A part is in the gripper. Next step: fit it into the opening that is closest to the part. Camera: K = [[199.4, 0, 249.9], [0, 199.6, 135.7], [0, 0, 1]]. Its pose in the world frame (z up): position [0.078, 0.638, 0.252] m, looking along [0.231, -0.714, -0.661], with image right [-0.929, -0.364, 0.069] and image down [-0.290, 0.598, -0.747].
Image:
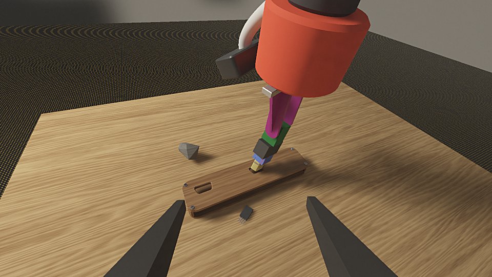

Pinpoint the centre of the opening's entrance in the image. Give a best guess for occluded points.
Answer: (257, 168)

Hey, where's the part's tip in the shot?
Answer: (256, 167)

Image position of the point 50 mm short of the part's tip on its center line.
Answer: (271, 140)

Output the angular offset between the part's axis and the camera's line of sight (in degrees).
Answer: 56 degrees

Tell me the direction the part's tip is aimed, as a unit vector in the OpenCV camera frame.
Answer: [-0.38, 0.80, 0.46]

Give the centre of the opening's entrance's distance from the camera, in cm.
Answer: 29.9 cm

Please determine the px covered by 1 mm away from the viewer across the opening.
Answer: 0.5

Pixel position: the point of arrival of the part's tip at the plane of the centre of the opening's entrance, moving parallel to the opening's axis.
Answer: (256, 169)

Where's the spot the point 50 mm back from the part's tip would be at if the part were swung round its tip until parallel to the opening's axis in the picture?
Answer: (260, 143)

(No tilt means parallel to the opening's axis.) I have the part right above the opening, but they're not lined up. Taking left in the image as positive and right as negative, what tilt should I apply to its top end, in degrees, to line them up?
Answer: 17°

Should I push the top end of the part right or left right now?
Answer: Left

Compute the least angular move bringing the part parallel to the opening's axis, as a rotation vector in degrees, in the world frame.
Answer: [-17, 13, 0]

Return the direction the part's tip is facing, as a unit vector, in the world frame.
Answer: [0.22, 0.29, -0.93]

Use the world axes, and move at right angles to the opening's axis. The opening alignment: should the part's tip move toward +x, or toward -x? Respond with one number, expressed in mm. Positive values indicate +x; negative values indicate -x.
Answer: -0.7

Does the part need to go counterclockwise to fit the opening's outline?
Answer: No

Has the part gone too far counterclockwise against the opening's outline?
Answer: Yes

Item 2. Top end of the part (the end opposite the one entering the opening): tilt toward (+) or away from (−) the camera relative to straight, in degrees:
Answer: -14°

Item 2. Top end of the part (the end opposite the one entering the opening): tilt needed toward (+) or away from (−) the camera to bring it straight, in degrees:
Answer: 14°

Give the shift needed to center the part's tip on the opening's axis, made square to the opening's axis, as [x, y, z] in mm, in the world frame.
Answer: [-0.7, -2.3, 0.0]

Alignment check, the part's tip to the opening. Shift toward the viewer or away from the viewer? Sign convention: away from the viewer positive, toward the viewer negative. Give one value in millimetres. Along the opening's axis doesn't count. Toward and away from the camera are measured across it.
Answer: 2.0
